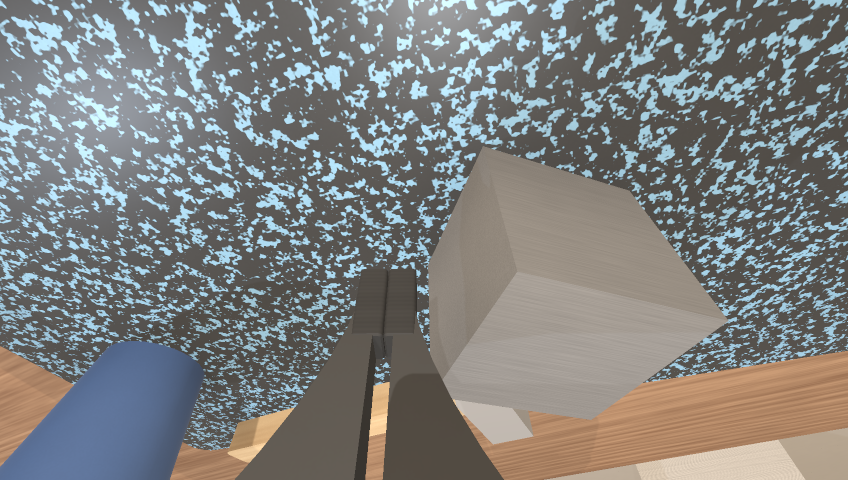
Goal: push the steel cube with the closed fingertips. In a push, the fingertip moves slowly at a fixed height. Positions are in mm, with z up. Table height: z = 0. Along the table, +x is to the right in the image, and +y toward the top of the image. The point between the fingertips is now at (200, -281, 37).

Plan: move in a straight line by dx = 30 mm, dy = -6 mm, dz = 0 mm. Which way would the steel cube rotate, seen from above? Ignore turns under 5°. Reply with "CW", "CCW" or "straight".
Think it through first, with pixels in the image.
The push goes from (389, 281) to (486, 294).
In the image, it goes mostly right.
The center of mass is at (537, 285). Projected to the push's height, it's at (544, 304).
The push's line passes through the center of mass.
Pushing right, through the center of mass, slides it with almost no turn.
Answer: straight
